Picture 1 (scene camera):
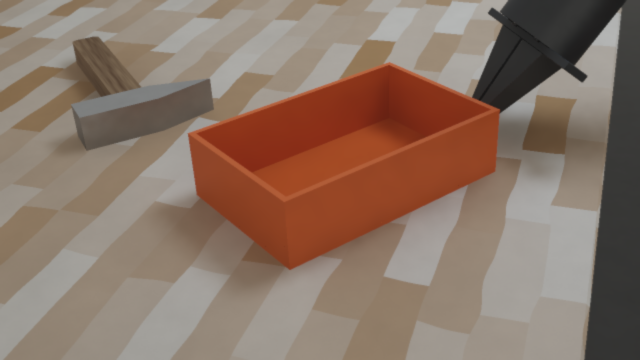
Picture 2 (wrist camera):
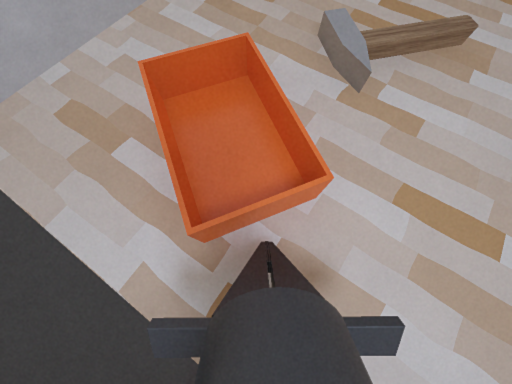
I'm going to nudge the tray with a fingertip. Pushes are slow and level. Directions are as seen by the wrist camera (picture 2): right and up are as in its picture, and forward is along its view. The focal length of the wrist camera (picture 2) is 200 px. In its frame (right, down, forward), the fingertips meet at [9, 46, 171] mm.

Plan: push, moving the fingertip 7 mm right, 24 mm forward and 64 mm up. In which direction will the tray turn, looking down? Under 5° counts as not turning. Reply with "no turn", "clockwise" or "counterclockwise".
counterclockwise

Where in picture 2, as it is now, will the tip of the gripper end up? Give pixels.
[272, 173]

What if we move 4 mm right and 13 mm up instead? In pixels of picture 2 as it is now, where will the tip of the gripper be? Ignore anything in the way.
[271, 230]

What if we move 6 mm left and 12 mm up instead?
[258, 231]

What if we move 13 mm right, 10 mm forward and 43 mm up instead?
[280, 195]
